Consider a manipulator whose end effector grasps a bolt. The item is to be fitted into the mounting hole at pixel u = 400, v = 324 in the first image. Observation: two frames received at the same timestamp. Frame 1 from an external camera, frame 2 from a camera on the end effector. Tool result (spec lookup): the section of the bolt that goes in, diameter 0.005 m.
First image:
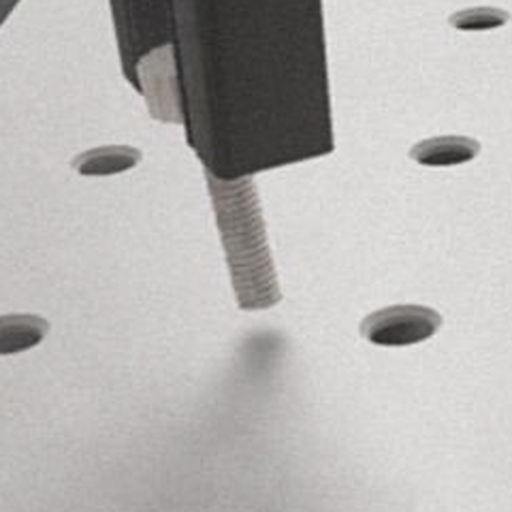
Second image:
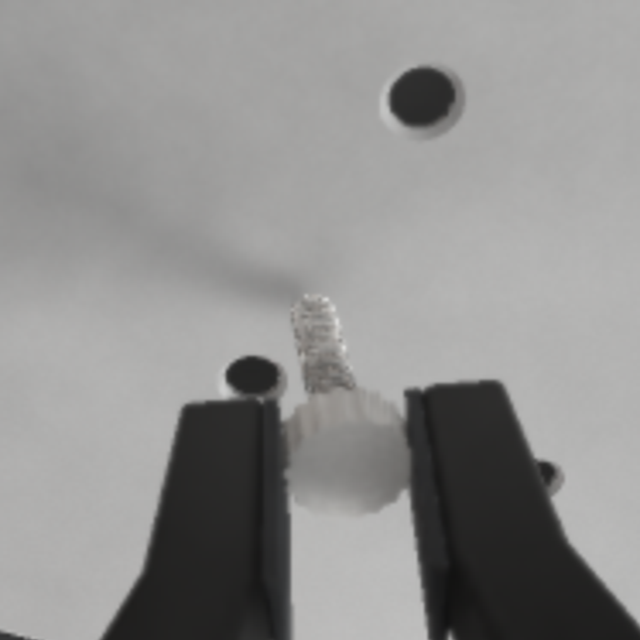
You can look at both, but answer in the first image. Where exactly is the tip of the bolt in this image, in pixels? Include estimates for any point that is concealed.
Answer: (260, 300)
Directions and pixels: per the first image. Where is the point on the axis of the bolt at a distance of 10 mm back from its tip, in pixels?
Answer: (238, 209)
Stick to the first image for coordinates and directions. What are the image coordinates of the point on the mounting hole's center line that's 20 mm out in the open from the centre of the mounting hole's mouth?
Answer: (379, 141)
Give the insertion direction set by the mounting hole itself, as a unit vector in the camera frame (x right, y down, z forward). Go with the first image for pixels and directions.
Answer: [0.05, 0.88, 0.47]
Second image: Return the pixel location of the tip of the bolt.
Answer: (312, 313)
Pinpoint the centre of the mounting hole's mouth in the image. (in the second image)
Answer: (252, 382)
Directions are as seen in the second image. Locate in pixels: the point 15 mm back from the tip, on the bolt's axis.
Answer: (332, 396)
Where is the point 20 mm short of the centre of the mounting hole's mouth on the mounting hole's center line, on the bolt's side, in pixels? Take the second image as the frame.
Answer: (249, 507)
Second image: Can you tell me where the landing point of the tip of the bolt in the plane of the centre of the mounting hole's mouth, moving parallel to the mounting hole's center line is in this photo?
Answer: (312, 299)
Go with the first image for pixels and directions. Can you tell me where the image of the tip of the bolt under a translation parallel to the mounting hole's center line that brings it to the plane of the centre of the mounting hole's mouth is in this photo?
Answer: (264, 323)
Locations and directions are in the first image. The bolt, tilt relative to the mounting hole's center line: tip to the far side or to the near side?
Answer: Near side
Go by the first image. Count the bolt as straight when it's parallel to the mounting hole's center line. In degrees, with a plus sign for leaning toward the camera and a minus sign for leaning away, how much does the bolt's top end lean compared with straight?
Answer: -4.6°
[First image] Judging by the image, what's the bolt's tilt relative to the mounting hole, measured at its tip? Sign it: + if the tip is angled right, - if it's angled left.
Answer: 5.1°
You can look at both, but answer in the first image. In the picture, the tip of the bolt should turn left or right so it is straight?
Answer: left
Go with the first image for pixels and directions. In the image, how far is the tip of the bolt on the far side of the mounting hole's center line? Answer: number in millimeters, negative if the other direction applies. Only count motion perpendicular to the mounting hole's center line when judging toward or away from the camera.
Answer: +3.9
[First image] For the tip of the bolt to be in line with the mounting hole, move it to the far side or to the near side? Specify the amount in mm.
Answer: Near side, 3.9 mm
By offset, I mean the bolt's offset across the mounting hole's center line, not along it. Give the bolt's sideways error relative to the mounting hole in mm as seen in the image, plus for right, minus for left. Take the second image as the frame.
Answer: +6.9 mm
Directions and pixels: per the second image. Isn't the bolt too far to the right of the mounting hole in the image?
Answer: Yes
